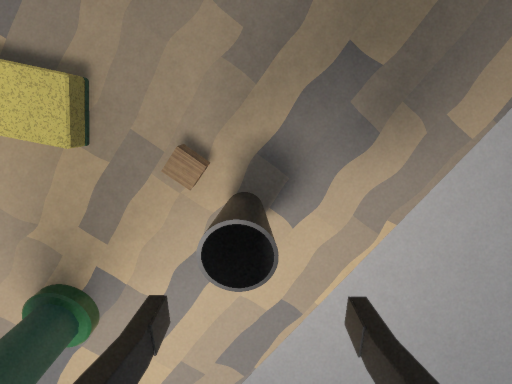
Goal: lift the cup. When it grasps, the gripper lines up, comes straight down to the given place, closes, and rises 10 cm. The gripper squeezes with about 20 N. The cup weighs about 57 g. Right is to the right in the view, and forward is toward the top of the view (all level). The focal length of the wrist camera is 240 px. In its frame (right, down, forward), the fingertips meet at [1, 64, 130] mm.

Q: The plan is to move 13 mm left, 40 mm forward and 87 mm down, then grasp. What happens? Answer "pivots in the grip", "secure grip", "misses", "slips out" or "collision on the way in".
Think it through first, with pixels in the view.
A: Open fingertips: [184, 191] and [299, 192]
Their height above the table: 74 mm
Way in: clear.
Between the pads: nothing. They close 4 mm to the side of it.
Answer: misses
